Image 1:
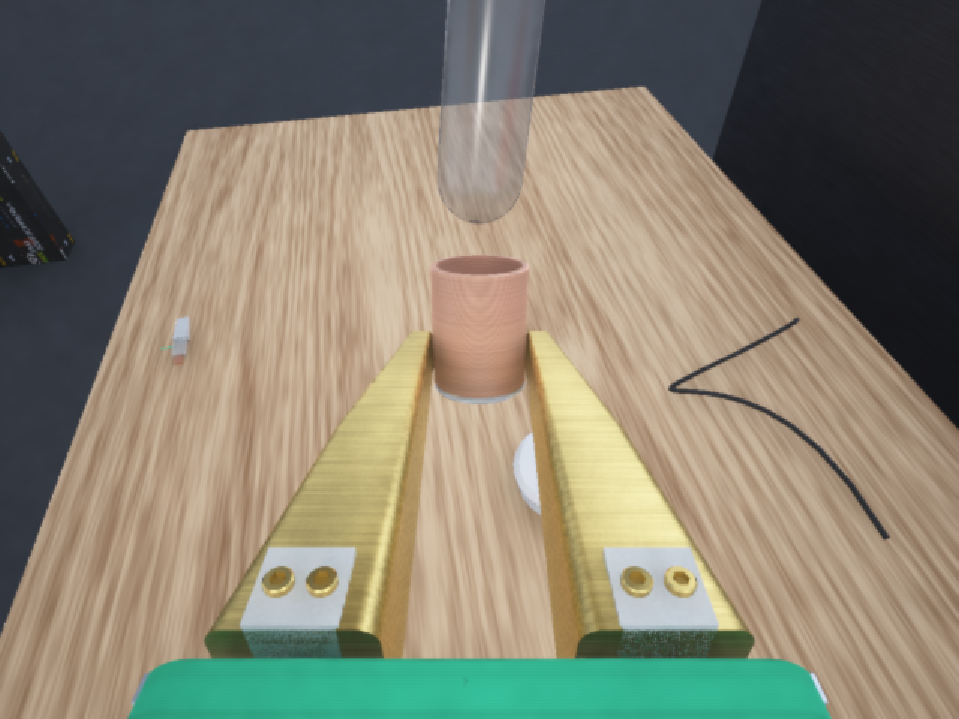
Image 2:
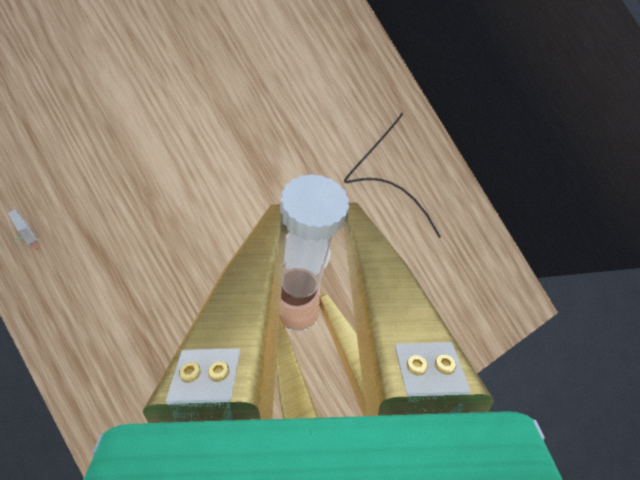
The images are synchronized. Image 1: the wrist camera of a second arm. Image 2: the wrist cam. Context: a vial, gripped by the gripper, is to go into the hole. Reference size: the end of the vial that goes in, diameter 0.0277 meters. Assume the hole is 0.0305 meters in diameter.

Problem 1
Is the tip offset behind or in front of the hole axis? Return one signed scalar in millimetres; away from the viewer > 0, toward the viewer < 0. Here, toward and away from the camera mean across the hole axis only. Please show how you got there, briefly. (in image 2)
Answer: Image 2: tip at (298, 286), hole at (297, 287)
Image 1: tip at (475, 222), hole at (479, 264)
Let g be the gap along the axis, d the offset away from image 2's camera, and s the offset to the right in image 2
s ≈ 1.2 mm
In image 2 it looks 0.6 mm out along the axis: 0.46 g + 0.89 d = 0.6
In image 1 it looks 13.7 mm out along the axis: 0.98 g + 0.2 d - 0.07 s = 13.7
Solving: g = 15.6 mm, d = -7.4 mm
Answer: -7.4

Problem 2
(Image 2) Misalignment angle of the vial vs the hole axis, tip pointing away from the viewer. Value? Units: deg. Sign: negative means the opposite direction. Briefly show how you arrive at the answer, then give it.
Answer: Tip at (298, 286)
50 mm back along its center line: (306, 248)
If it were straight, that would be at (297, 248)
The difference has a component of 0.5 px toward the viewer
At about 1.38 px/mm, that's 0.5 / 1.38 = 0.4 mm
Its back end leans asin(0.4 / 50) = 0° that way
Answer: 0

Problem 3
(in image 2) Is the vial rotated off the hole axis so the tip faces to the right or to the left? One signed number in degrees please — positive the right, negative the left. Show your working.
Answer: Tip at (298, 286)
50 mm back along its center line: (306, 248)
If it were straight, that would be at (297, 248)
The difference has a component of 8.6 px to the right
At about 1.65 px/mm, that's 8.6 / 1.65 = 5.2 mm
Its back end leans asin(5.2 / 50) = 6° that way, so its tip points to the left
Answer: -6
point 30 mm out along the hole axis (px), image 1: (479, 175)
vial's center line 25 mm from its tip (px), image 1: (483, 141)
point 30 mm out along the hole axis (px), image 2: (296, 267)
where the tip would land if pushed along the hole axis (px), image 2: (299, 296)
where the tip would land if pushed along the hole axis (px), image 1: (475, 269)
